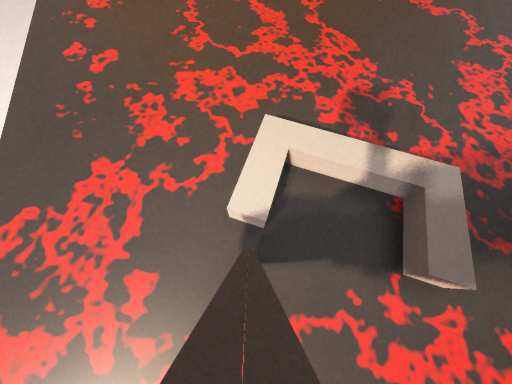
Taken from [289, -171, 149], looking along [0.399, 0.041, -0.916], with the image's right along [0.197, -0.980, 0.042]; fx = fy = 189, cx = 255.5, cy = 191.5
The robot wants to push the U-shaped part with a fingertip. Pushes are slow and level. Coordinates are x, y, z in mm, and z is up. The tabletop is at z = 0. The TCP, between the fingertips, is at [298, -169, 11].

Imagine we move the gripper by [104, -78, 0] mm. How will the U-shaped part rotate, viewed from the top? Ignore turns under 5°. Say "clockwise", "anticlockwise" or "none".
clockwise
